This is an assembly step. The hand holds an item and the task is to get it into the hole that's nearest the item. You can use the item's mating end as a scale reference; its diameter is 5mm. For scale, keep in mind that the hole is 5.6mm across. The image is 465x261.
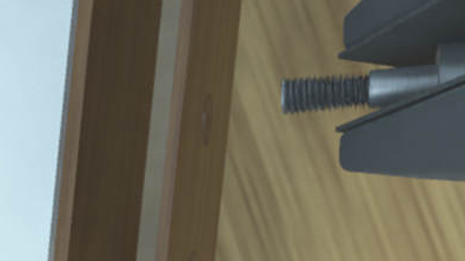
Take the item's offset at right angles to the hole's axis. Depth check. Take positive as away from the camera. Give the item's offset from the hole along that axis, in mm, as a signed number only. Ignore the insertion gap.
+3.8
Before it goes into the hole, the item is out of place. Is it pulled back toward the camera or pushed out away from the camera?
Pushed out
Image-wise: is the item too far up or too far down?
Too far up
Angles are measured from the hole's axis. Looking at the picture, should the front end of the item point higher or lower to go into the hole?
higher
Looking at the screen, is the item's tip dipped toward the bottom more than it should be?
Yes
